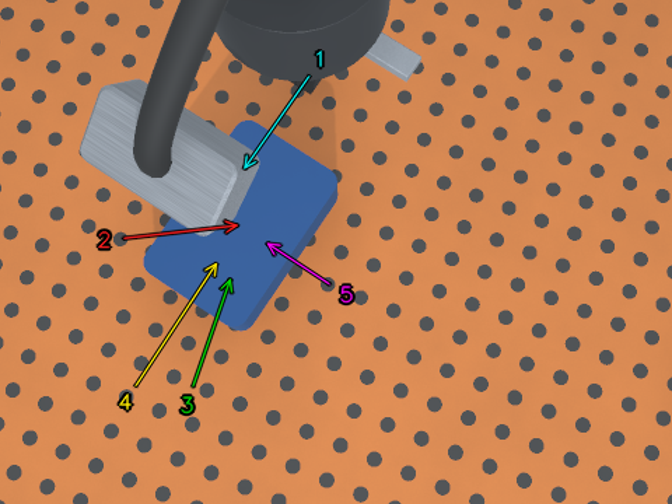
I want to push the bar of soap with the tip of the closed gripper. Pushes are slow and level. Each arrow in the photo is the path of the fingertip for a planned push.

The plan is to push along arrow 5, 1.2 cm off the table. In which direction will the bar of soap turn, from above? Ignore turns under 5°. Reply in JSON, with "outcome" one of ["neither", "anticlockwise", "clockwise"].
{"outcome": "neither"}
